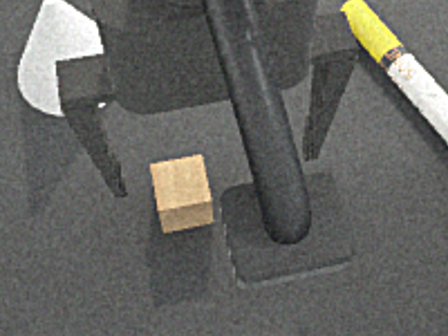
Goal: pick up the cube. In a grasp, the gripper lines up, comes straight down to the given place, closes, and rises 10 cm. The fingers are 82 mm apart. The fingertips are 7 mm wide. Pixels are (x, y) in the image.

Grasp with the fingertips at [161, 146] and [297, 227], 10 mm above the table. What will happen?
It slips out as the fingers close.
